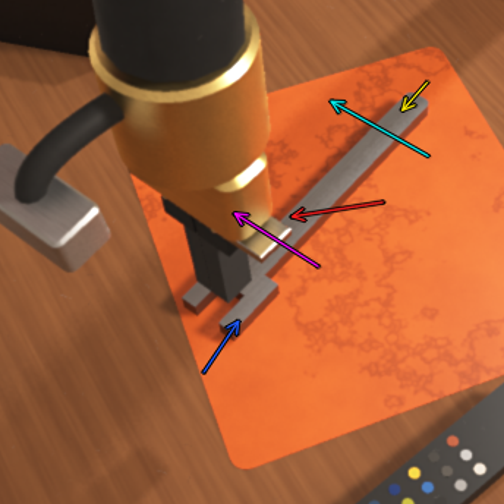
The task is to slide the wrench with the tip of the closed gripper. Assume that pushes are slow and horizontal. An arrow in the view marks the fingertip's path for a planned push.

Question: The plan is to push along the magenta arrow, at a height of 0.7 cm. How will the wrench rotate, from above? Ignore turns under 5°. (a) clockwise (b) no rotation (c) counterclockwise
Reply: a
